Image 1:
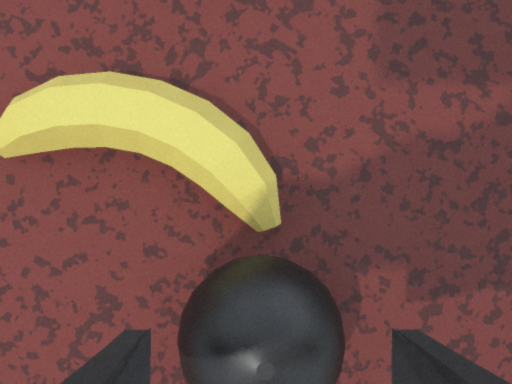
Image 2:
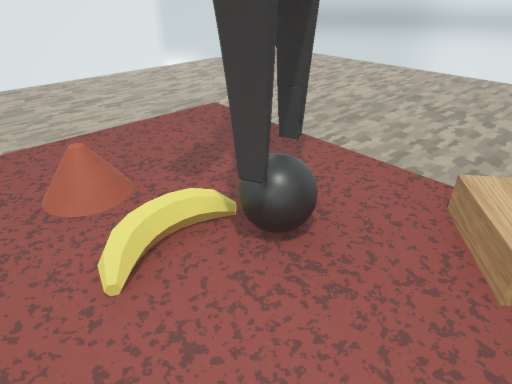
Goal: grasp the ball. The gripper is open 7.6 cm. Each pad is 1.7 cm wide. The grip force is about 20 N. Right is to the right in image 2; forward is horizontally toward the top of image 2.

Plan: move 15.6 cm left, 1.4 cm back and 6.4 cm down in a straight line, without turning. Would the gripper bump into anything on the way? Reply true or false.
true
